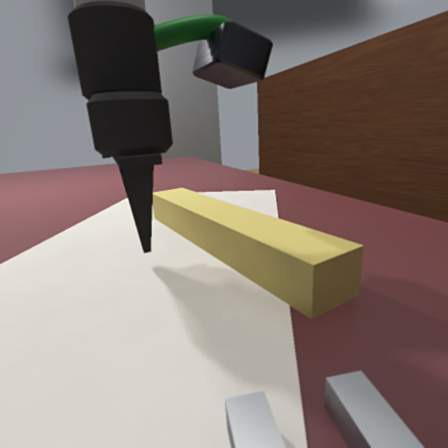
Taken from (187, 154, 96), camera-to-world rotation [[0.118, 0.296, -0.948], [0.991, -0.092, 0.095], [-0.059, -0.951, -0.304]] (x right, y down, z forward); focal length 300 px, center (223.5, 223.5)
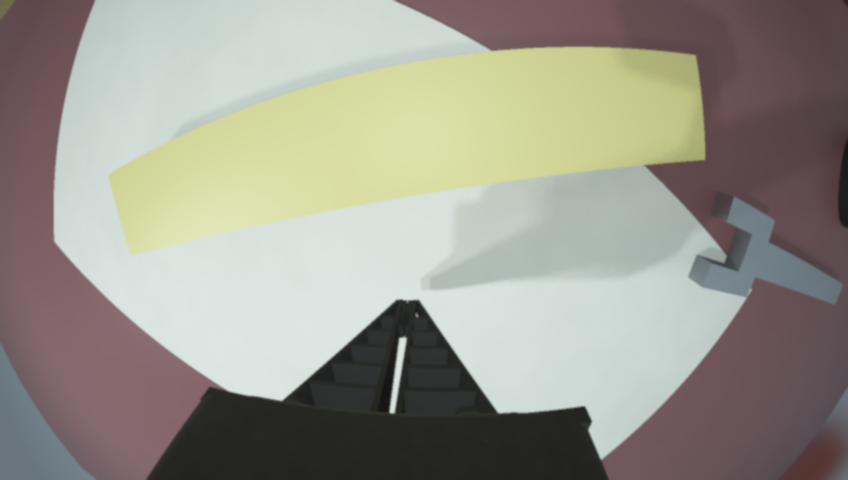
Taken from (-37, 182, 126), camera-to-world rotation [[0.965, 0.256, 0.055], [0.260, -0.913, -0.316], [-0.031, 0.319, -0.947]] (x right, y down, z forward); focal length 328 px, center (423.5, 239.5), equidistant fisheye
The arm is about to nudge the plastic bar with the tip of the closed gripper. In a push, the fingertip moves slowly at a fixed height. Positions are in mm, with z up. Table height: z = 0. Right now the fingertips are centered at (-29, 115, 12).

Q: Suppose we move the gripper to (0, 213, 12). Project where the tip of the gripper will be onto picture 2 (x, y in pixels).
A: (557, 82)

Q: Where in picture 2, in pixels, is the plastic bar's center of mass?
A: (371, 138)

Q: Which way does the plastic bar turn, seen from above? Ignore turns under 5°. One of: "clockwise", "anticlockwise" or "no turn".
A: anticlockwise

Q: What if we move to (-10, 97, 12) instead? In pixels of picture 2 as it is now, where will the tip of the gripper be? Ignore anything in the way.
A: (440, 349)
